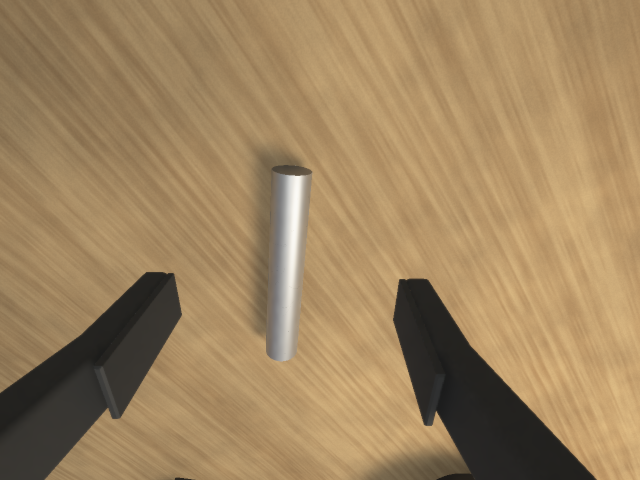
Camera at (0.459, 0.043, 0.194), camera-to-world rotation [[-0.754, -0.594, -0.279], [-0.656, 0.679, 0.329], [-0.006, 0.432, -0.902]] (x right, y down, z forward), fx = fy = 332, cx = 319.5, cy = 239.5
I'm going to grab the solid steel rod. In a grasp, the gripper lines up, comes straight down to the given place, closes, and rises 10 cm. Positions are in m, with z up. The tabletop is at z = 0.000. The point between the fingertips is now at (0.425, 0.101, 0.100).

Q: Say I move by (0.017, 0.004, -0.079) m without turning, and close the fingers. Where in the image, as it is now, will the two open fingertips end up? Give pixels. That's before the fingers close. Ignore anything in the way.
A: (203, 198) and (338, 201)

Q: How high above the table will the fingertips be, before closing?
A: 0.021 m

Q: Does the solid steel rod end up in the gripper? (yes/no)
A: no
